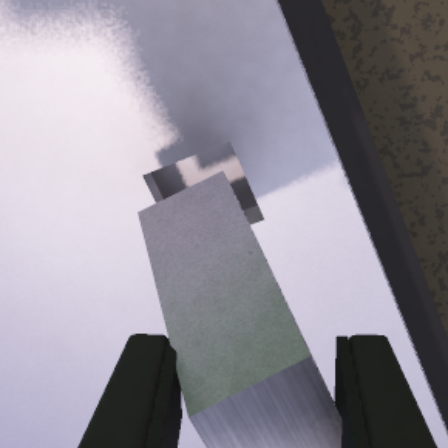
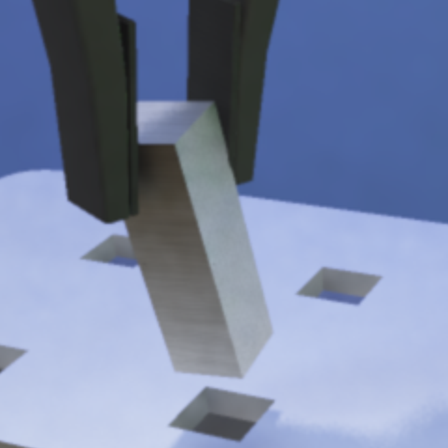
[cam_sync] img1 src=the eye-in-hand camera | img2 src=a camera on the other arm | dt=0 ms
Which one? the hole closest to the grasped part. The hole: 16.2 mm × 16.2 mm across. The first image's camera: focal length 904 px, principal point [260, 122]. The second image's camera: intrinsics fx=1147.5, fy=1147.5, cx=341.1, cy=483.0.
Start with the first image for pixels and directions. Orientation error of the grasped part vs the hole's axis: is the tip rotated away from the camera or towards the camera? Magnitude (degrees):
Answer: towards, 1°
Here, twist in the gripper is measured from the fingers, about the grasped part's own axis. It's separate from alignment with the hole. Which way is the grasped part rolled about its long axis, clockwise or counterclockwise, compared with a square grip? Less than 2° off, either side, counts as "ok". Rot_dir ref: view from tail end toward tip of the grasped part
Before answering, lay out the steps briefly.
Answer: Across its tip, its midline runs from [157, 248] to [241, 207]
Square in the fingers, that would run from [153, 232] to [244, 222]
So it's rolled about 23° counterclockwise
Final answer: counterclockwise
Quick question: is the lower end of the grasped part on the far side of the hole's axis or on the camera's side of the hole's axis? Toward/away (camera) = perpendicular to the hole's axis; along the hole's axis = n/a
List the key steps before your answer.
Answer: The first image: tip at [199, 227], hole at [204, 197]
The second image: tip at [224, 352], hole at [222, 413]
Let g be the gap along the axis, d the offset away from the first image's camera, and s the offset to the right in the first image
s ≈ -0.8 mm
In the first image it looks 4.7 mm out along the axis: 0.44 g + 0.9 d + 0.01 s = 4.7
In the second image it looks 11.6 mm out along the axis: 0.85 g + 0.43 d - 0.31 s = 11.6
Solving: g = 14.2 mm, d = -1.7 mm
Final answer: camera's side
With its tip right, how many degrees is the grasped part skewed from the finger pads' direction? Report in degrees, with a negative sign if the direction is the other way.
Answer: -14
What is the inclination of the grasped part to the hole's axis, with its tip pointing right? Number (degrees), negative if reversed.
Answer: -10
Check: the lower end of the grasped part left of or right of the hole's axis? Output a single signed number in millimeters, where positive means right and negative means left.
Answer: -0.8
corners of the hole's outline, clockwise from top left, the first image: [142, 175], [230, 141], [264, 219], [179, 251]
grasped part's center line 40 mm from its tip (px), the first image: [259, 390]
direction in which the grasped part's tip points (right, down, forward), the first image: [-0.24, -0.38, 0.90]
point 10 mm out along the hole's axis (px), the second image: [217, 369]
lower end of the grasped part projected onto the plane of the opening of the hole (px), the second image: [231, 414]
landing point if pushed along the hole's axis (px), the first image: [199, 188]
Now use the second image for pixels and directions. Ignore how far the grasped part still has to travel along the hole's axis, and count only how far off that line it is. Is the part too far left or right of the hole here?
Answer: right
